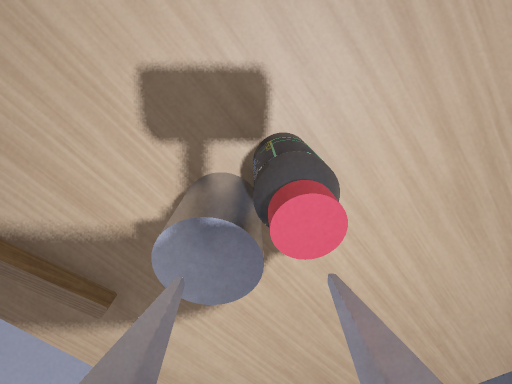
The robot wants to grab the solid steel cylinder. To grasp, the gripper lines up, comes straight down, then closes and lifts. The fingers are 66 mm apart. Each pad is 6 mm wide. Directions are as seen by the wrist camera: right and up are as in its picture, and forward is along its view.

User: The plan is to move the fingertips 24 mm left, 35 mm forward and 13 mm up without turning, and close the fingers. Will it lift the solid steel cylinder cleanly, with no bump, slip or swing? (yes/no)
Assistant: yes

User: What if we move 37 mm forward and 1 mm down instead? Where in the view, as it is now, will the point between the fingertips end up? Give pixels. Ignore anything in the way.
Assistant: [256, 257]

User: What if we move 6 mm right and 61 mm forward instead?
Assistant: [264, 246]
